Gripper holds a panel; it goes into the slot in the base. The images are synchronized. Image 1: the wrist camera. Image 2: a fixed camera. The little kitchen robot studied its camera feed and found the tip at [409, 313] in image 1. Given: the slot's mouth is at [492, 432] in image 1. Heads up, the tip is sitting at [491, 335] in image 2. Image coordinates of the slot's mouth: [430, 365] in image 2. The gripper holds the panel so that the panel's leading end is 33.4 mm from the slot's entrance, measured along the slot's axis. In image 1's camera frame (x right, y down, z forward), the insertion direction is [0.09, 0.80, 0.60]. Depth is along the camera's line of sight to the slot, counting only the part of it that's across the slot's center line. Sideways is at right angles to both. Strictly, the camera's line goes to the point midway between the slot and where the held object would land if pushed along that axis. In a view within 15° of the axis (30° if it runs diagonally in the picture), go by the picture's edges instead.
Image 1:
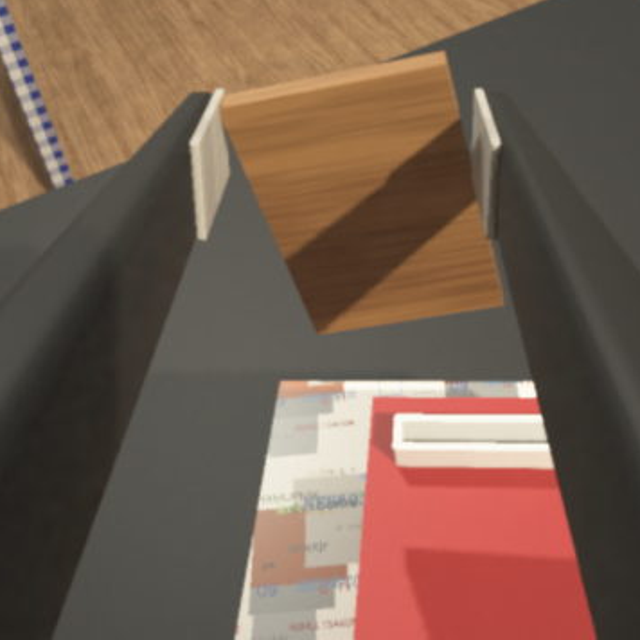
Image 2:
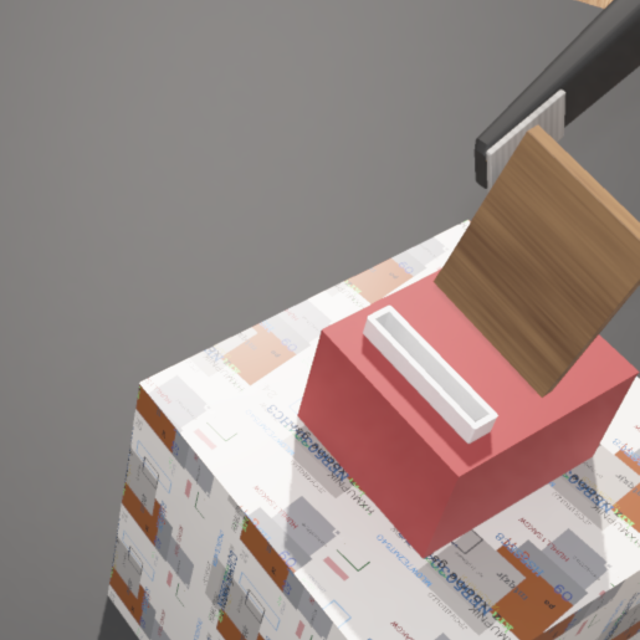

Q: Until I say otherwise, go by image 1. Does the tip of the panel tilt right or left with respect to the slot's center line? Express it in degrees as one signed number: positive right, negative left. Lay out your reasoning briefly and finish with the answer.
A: Tip at [409, 313]
50 mm back along its center line: [345, 126]
If it were straight, that would be at [389, 119]
The difference has a component of 44.6 px left
At about 5.9 px/mm, that's 44.6 / 5.9 = 7.6 mm
Its rear end leans asin(7.6 / 50) = 9° that way, so its tip points right
=> 9

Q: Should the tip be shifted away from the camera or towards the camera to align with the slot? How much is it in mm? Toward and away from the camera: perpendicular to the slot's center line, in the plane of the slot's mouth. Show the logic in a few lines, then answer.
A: Image 1: tip at [409, 313], slot at [492, 432]
Image 2: tip at [491, 335], slot at [430, 365]
Let g be the gap along the axis, d the offset away from image 1's camera, and s the offset to the right in image 1
s ≈ -15.8 mm
In image 1 it looks 22.1 mm out along the axis: 0.54 g + 0.84 d + 0.06 s = 22.1
In image 2 it looks 11.9 mm out along the axis: 0.65 g - 0.66 d + 0.38 s = 11.9
Solving: g = 33.5 mm, d = 5.9 mm
=> towards, 5.9 mm

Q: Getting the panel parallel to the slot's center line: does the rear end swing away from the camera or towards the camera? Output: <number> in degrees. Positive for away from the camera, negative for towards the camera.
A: 1
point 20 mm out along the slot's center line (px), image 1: [491, 375]
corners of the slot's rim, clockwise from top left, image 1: [401, 420], [584, 422], [587, 444], [400, 442]
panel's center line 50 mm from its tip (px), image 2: [576, 216]
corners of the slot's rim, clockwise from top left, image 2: [374, 318], [389, 311], [490, 414], [474, 422]
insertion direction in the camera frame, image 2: [-0.05, 0.68, 0.73]
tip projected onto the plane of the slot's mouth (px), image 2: [458, 416]
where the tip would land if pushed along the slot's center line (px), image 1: [418, 411]

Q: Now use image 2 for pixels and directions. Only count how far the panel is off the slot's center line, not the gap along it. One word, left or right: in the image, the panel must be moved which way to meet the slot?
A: left

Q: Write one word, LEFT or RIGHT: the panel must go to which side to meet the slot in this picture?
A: LEFT
